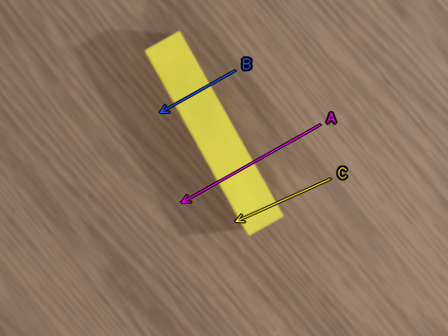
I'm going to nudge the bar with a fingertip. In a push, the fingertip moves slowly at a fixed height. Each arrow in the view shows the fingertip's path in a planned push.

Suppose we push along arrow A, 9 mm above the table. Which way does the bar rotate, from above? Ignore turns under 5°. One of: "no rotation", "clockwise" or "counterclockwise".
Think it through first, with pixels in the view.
The push goes from (320, 124) to (182, 202).
In the view, it goes mostly left.
The center of mass is at (212, 132).
The push's line passes below the center of mass.
Pushing left, below the center of mass, turns it clockwise.
Answer: clockwise
